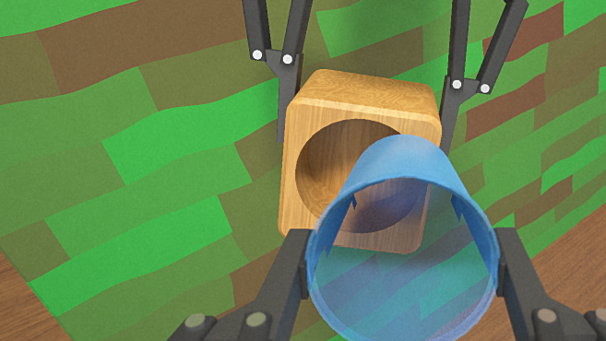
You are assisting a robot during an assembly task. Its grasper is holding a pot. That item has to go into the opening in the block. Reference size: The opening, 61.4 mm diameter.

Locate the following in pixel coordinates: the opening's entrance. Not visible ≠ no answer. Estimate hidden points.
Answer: (359, 178)
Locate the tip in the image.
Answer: (403, 185)
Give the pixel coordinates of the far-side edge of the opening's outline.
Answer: (354, 233)
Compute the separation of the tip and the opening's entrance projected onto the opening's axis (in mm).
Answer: 5 mm
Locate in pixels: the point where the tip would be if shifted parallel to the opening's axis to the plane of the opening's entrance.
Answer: (403, 180)
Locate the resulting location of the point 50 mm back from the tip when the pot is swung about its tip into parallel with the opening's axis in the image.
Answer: (403, 245)
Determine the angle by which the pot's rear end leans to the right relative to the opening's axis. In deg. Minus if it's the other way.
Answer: -1
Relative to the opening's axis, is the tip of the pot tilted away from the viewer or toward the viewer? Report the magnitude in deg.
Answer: Away, 8 deg
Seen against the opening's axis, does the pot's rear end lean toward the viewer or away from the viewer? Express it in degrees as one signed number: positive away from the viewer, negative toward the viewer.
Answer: -8
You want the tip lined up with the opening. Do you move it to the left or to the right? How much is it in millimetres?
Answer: Left, 21 mm
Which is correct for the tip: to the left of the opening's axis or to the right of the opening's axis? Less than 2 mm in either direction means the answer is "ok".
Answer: Right
